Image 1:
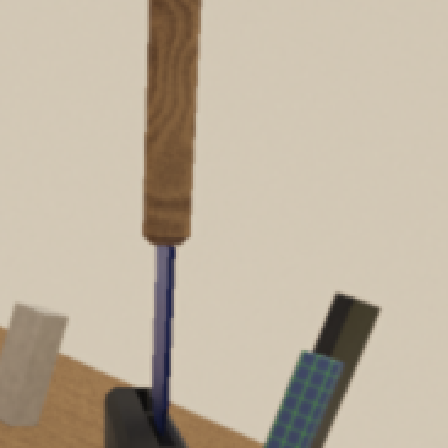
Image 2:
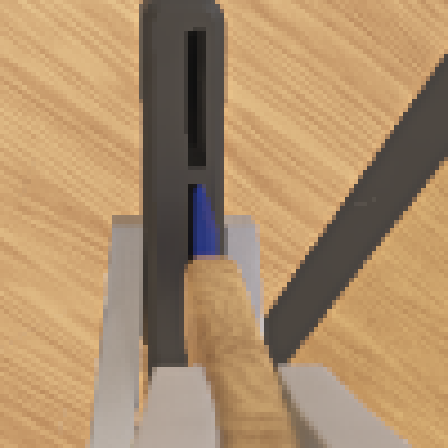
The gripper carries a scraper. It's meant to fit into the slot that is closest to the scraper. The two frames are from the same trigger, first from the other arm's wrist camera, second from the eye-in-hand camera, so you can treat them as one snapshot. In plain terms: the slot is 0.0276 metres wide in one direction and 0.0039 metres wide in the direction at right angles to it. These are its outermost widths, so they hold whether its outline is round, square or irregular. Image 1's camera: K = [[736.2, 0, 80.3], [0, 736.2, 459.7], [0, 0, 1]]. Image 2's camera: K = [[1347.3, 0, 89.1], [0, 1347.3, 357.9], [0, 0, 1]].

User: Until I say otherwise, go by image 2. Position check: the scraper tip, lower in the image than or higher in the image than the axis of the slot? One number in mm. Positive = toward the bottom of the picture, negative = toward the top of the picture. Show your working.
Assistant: Tip at [196, 238], slot at [197, 248]
Gap along the axis ≈ 0.2 mm
Pushed straight in, it lands at [196, 238]
Its miss has a component of 10.0 px toward the top of the picture
Scale that way ≈ 4.67 px/mm
Offset = 10.0 / 4.67 = 2.1 mm
Answer: -2.1
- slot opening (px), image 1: [160, 429]
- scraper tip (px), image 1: [158, 426]
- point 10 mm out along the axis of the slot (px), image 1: [161, 390]
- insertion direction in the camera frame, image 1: [0.00, 0.95, 0.32]
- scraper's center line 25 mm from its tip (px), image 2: [204, 271]
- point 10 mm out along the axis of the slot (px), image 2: [200, 261]
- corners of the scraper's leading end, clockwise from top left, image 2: [195, 204], [199, 204], [198, 272], [194, 272]
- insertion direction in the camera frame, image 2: [0.02, -0.33, 0.94]
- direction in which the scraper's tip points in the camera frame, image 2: [0.02, -0.33, 0.94]
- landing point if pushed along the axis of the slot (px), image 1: [158, 427]
